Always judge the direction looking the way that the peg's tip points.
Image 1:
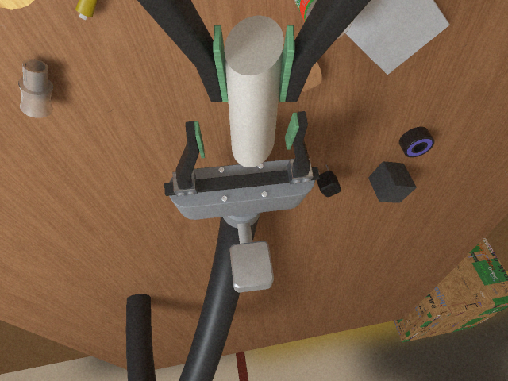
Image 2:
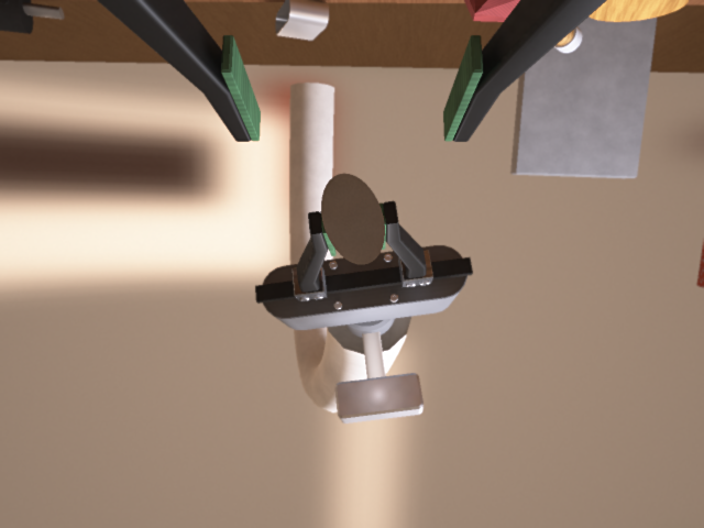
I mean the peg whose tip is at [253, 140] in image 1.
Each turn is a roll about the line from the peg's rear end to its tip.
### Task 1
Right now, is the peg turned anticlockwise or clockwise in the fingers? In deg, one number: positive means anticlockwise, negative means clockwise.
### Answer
-11
